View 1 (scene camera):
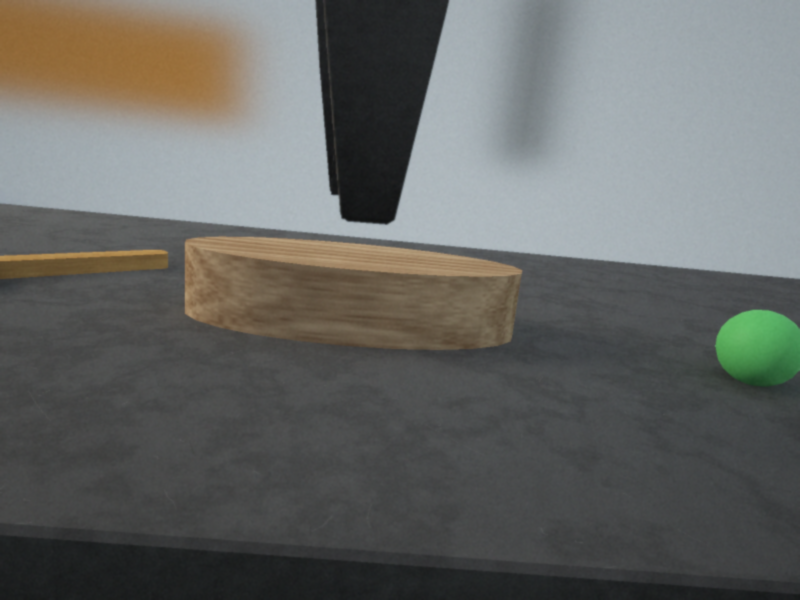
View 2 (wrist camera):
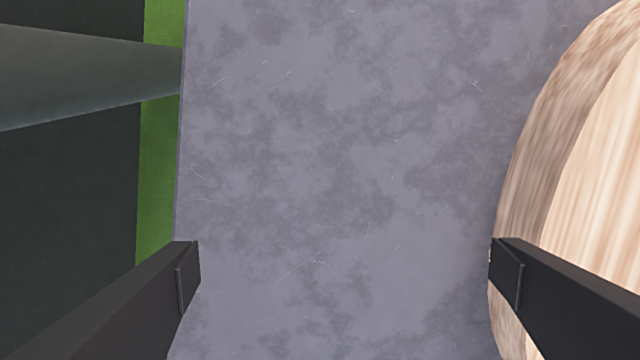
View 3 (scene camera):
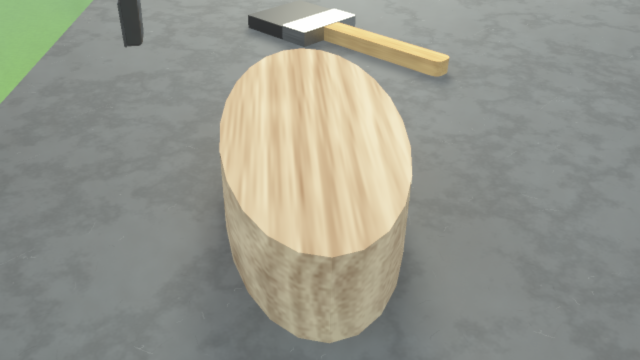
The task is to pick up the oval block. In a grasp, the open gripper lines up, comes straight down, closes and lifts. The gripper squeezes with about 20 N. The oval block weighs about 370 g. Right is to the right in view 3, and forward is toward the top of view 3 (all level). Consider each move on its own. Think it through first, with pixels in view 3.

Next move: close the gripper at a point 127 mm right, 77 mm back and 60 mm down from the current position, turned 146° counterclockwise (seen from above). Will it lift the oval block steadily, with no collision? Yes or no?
Open fingertips: (203, 246) and (421, 308)
Their height above the table: 23 mm
Way in: clear.
The fingers overlap it by 20 mm from their tips.
They meet a corner or a slope.
That's too steep for friction to hold.
Answer: No

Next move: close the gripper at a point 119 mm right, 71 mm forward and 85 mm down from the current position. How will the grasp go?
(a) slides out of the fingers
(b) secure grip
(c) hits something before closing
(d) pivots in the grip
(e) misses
Open fingertips: (224, 150) and (368, 138)
Their height above the table: -2 mm
Way in: a finger hits the table at (367, 130).
Answer: c
